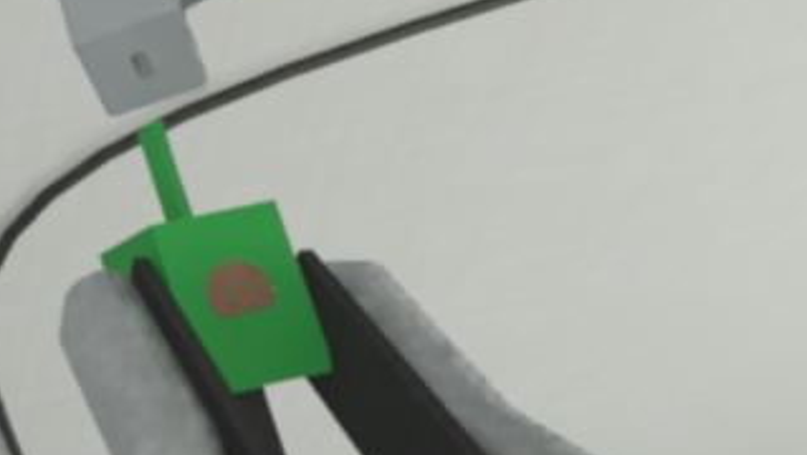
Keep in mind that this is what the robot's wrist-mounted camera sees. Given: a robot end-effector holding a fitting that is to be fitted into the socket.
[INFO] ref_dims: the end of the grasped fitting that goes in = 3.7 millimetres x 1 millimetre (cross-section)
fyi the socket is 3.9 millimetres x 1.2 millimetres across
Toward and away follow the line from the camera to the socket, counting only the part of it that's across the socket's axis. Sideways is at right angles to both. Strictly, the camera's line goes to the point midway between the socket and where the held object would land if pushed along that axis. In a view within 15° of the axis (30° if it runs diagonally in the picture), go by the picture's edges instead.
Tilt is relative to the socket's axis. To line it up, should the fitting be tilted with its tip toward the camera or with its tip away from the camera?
Tilt it 25.6° with its tip away from the camera.
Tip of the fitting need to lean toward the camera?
No
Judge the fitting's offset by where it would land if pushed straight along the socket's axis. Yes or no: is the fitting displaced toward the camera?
Yes
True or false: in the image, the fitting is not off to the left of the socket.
False
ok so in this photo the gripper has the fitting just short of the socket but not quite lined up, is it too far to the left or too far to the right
too far to the left
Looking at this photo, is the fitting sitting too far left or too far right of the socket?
It's sitting too far left.
